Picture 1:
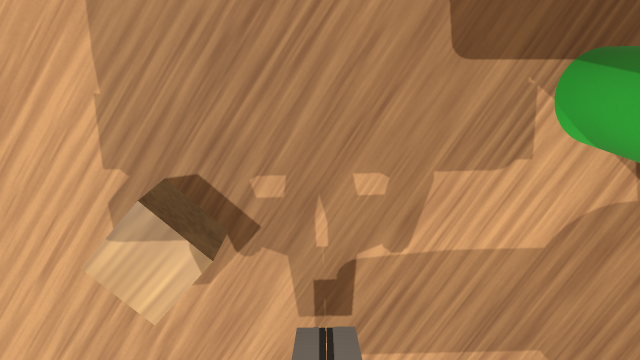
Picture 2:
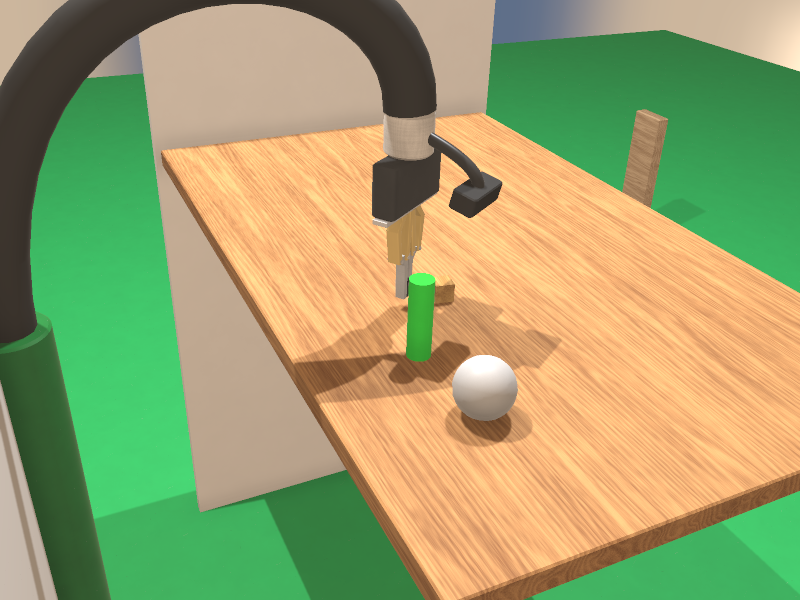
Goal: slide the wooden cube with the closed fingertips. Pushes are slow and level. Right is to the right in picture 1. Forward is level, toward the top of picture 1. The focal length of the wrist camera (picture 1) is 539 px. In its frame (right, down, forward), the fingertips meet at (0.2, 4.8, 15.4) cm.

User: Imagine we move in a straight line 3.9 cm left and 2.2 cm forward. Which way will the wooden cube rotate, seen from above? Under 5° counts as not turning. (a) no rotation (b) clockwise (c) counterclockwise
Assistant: a
